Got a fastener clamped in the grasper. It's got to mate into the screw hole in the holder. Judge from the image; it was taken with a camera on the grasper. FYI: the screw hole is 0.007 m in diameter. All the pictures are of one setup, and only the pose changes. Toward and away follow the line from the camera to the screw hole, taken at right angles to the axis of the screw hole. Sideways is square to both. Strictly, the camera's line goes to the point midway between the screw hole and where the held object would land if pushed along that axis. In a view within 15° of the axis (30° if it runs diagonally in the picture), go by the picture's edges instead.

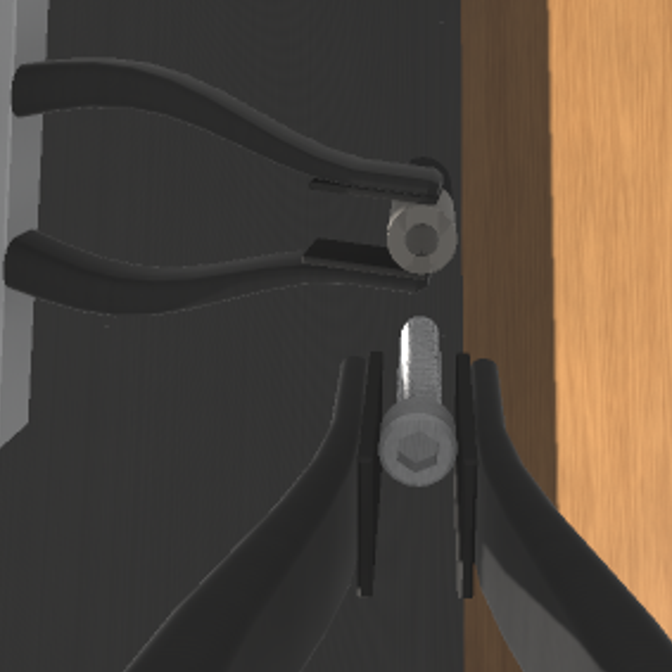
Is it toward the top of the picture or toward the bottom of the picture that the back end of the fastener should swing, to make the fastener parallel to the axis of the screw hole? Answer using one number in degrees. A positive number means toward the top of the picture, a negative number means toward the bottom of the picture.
0
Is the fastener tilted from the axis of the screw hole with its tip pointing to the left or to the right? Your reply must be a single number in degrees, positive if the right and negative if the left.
0
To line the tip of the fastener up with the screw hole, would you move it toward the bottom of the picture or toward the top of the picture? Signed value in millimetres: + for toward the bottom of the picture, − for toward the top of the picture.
0
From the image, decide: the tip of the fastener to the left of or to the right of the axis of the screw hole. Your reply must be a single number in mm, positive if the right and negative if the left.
0
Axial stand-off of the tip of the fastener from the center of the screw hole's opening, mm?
Hard to tell when looking along the axis: probably 45 to 69 mm. A side view would help.

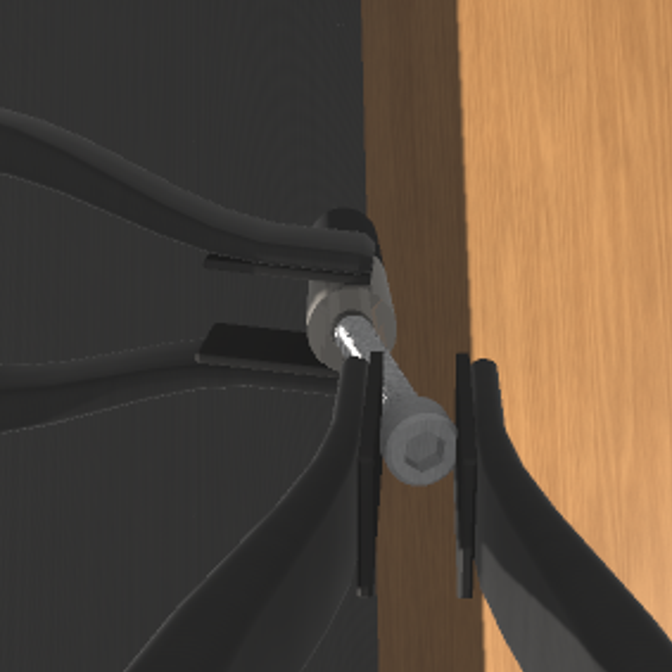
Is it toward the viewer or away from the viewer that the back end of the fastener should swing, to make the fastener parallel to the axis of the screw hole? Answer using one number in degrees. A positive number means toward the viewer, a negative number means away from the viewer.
1
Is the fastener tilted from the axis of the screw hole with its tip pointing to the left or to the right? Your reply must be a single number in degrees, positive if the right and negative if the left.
-9
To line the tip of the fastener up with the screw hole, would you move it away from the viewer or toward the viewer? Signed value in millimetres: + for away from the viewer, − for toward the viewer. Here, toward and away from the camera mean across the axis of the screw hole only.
2
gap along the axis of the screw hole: 8 mm

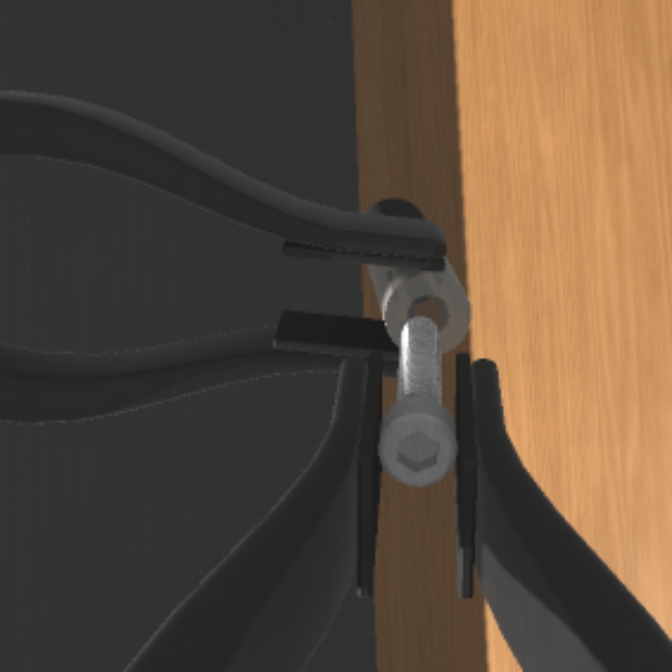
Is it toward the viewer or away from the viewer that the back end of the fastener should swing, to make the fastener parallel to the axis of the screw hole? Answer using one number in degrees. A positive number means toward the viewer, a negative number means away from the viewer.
-3
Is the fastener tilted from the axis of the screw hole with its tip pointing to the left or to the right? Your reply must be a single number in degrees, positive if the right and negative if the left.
7
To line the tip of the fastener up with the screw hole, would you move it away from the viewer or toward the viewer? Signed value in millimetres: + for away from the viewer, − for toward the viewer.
1
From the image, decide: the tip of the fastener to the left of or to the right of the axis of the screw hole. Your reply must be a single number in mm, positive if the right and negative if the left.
-2
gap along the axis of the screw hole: 11 mm

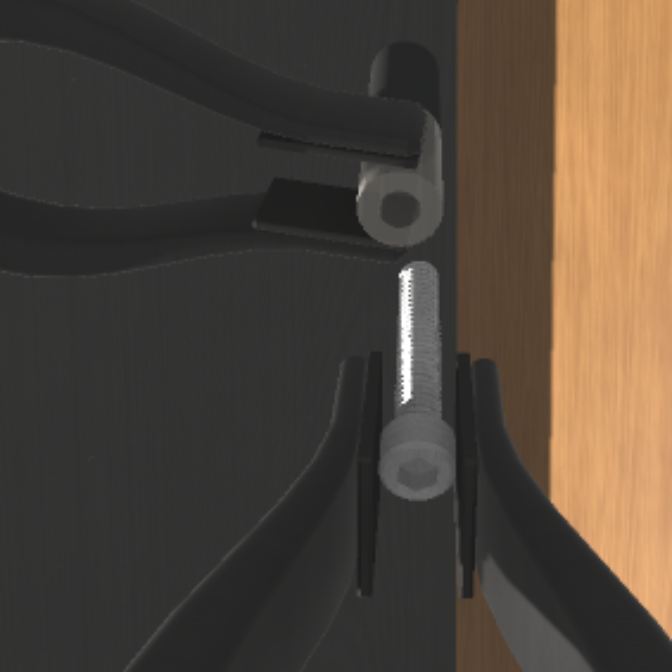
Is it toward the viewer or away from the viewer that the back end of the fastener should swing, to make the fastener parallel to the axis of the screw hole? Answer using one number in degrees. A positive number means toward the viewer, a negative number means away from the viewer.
0
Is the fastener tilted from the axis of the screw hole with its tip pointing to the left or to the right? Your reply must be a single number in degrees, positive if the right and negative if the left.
0
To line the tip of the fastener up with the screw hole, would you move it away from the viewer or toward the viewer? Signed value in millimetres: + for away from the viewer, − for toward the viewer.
0
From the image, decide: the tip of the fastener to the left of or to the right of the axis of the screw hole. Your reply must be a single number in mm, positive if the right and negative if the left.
3
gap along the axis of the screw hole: 20 mm

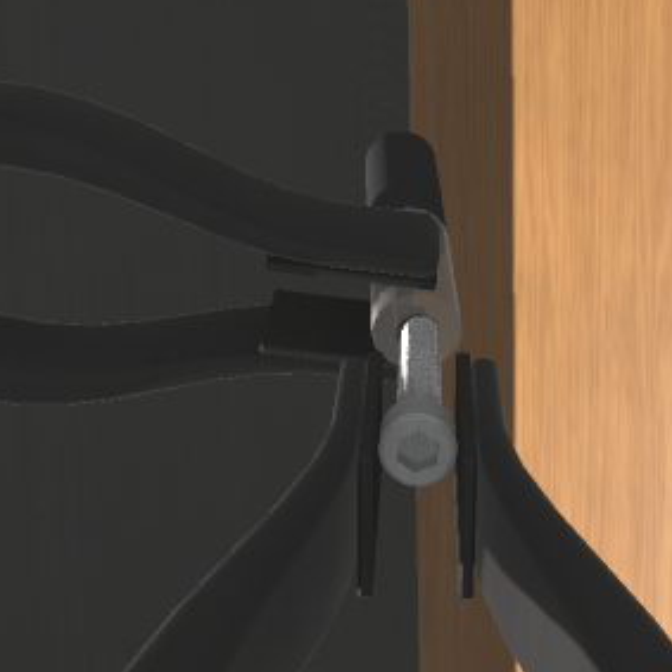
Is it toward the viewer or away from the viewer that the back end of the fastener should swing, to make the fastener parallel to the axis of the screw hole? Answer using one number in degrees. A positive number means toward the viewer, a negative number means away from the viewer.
-18
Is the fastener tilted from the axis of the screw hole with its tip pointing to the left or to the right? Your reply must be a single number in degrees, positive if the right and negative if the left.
2
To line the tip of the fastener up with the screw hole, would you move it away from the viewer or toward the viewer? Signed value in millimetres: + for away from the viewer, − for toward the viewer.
3
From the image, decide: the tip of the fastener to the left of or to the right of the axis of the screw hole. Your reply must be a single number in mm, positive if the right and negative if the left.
0
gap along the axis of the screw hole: 4 mm

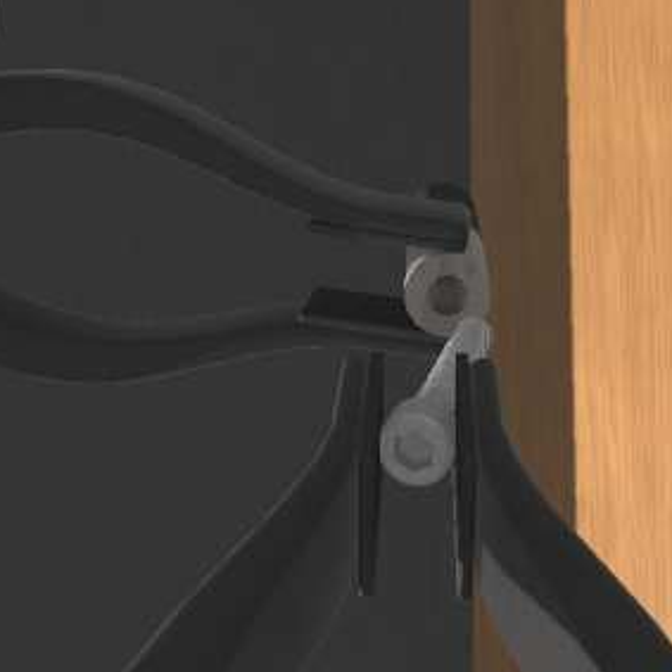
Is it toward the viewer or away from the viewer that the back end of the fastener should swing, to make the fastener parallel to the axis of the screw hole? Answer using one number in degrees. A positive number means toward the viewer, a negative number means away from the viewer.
-1
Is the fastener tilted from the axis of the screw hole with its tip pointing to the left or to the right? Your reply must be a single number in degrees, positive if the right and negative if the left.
12
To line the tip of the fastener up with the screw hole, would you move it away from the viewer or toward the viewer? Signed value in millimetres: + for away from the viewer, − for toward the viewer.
-2
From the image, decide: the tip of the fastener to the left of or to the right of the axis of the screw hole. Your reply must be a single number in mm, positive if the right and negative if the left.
4
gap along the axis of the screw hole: 15 mm

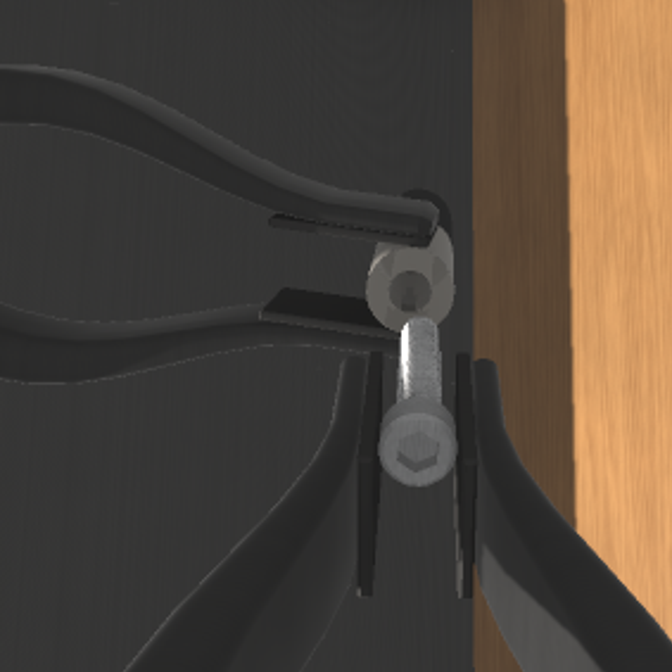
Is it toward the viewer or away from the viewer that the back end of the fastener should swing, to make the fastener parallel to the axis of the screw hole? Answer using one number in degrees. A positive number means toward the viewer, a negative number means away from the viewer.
2
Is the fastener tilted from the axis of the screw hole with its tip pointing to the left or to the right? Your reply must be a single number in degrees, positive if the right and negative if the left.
-1
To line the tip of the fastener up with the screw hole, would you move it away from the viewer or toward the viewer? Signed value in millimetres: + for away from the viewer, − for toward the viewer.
-4
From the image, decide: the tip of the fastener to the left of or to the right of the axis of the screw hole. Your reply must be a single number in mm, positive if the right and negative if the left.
2
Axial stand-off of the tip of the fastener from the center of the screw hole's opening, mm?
Hard to tell when looking along the axis: probably 0 to 18 mm. A side view would help.

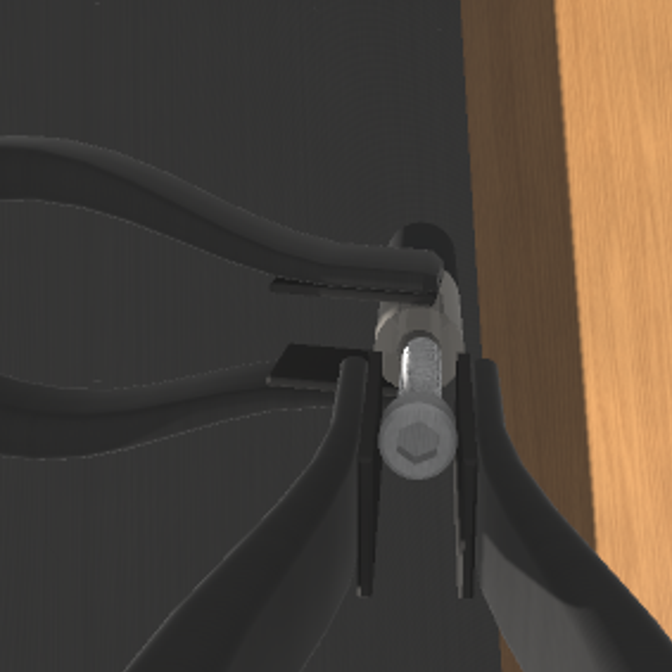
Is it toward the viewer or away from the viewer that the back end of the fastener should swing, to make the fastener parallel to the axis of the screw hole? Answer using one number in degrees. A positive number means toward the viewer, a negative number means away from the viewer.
-6
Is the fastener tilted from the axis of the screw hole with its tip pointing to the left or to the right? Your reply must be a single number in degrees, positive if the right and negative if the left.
0
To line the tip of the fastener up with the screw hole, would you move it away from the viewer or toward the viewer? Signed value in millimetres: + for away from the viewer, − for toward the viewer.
1
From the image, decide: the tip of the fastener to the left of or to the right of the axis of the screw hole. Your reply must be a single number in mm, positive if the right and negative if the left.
0
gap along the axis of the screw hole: 5 mm
